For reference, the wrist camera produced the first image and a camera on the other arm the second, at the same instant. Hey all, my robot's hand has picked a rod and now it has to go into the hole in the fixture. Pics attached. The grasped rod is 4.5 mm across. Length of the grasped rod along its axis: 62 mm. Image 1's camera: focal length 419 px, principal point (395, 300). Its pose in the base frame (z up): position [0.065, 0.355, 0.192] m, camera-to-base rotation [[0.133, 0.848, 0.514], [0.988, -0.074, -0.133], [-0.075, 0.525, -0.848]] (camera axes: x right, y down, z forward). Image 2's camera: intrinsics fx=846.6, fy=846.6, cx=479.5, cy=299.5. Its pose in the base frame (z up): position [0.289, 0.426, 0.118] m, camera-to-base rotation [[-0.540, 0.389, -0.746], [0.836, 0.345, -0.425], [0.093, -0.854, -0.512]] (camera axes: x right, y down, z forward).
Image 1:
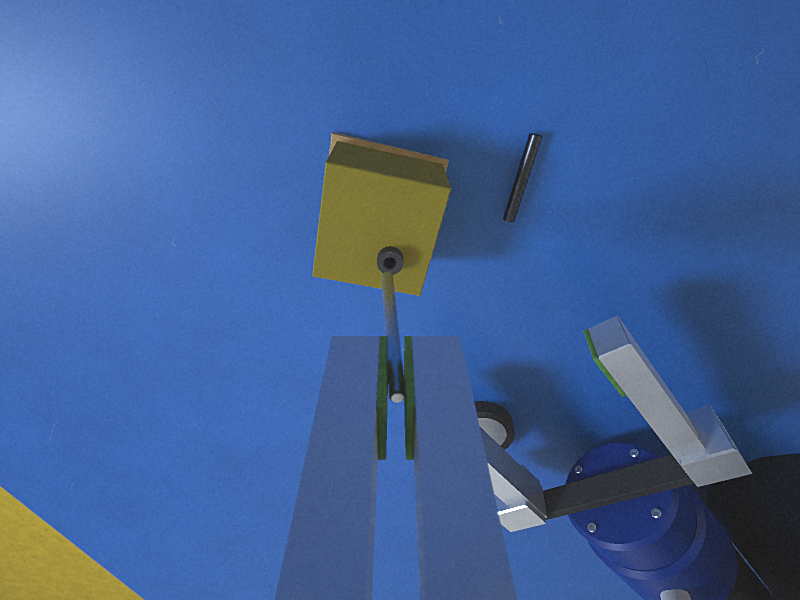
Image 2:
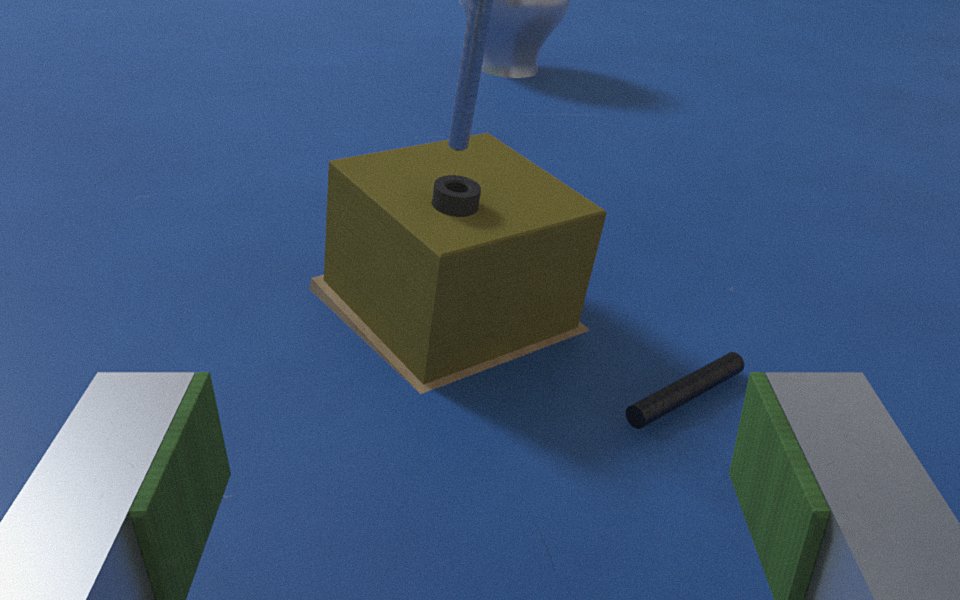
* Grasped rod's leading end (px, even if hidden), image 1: (387, 276)
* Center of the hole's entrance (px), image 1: (390, 263)
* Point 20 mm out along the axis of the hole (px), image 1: (389, 289)
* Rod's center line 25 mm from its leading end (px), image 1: (390, 315)
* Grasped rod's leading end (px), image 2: (457, 147)
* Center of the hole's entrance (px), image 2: (457, 186)
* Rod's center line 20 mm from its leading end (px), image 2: (471, 61)
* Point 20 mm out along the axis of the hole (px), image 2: (469, 102)
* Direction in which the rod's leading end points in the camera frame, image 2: [-0.16, 0.77, 0.61]
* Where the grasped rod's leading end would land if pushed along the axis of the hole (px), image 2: (452, 185)
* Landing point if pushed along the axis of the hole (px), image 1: (387, 265)
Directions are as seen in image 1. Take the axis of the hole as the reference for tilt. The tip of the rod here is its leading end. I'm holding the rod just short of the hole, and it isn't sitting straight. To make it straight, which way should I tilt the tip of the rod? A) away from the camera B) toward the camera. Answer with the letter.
A
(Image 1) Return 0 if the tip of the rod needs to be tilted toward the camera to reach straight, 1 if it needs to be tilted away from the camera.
1
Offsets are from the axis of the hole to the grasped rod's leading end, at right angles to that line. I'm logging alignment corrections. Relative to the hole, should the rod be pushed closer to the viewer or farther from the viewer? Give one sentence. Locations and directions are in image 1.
It should be pushed closer to the viewer.
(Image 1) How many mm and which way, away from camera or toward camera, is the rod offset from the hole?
1 mm away from the camera.
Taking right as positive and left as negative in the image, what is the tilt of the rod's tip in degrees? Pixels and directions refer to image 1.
-4°
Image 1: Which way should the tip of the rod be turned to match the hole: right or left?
Right
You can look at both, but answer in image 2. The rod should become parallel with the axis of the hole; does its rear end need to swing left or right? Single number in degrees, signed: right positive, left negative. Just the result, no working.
-1
